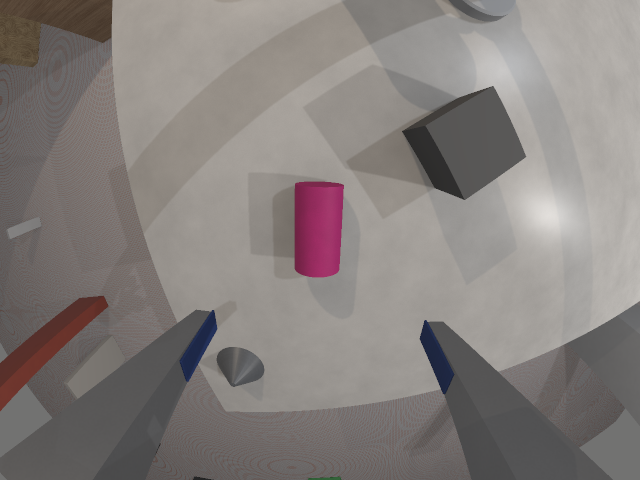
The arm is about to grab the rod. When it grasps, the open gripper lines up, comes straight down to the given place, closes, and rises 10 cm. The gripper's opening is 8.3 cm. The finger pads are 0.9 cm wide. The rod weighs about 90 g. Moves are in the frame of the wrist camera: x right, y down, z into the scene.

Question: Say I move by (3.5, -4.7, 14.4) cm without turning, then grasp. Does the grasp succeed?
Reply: No.
